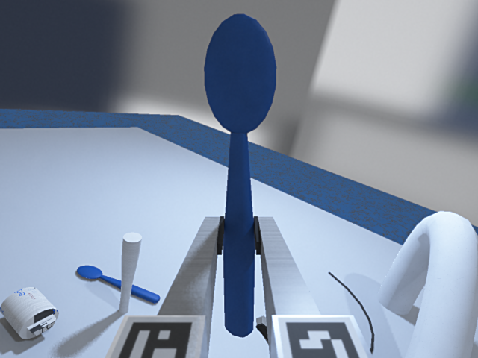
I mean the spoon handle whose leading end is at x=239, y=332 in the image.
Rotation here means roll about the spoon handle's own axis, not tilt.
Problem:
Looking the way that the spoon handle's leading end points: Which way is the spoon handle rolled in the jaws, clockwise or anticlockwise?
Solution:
clockwise
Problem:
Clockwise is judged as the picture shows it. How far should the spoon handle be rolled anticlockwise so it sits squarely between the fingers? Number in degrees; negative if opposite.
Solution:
16.9
